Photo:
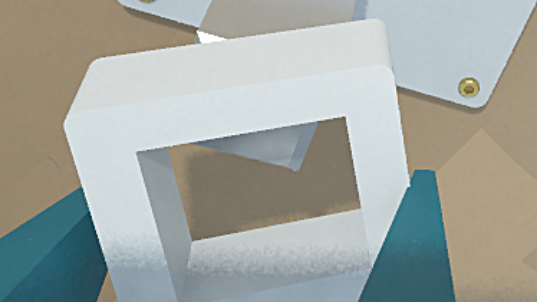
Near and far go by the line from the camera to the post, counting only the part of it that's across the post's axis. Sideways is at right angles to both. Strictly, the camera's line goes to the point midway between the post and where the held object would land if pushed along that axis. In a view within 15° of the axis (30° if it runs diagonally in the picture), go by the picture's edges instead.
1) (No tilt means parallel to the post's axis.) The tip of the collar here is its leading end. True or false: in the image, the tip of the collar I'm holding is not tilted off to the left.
False
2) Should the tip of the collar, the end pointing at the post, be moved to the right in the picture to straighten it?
Yes
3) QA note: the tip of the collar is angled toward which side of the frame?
Left
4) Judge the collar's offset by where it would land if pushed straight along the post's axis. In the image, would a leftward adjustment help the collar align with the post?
Yes
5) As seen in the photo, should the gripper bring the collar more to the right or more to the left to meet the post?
It should bring it more to the left.
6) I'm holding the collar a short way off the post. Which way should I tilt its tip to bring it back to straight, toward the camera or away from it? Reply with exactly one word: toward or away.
toward
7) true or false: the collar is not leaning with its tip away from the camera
false
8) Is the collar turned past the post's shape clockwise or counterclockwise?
counterclockwise
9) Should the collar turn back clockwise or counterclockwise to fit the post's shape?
clockwise
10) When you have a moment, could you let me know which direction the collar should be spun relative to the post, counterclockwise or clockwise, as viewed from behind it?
Clockwise
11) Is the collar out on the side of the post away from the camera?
Yes
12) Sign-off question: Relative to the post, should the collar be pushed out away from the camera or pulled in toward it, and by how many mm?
In toward the camera, 2 mm
